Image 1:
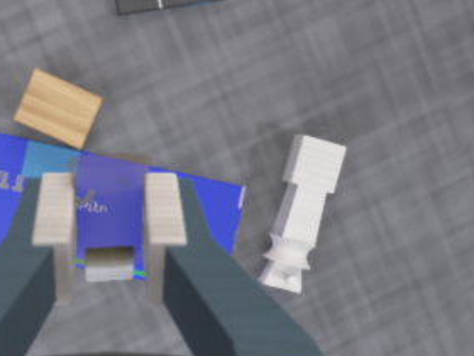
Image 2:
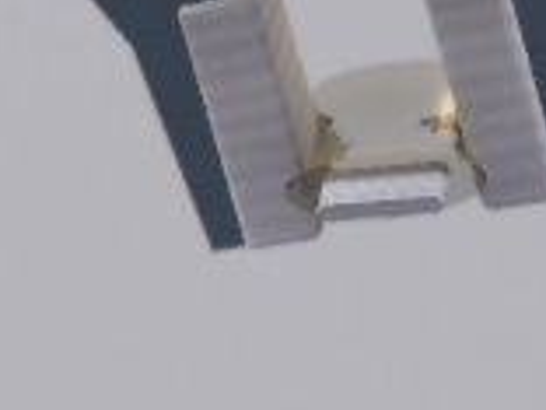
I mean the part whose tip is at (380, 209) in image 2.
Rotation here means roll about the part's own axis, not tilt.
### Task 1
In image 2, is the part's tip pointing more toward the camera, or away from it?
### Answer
toward
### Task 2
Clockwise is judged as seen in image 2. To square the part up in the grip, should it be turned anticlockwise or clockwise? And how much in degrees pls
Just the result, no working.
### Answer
anticlockwise, 5 degrees
